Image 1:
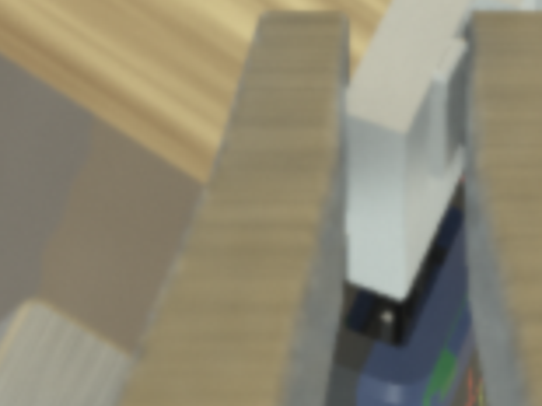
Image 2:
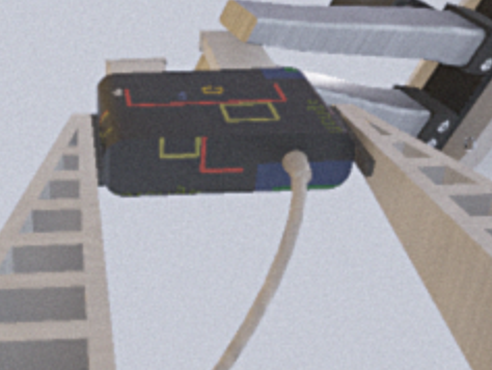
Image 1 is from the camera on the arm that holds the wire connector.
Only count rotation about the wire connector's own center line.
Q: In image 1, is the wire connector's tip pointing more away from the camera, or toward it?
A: away

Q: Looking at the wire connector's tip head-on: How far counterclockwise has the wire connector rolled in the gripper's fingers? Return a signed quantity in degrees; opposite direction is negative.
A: 22

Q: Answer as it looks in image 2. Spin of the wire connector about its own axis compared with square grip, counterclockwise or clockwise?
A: counterclockwise
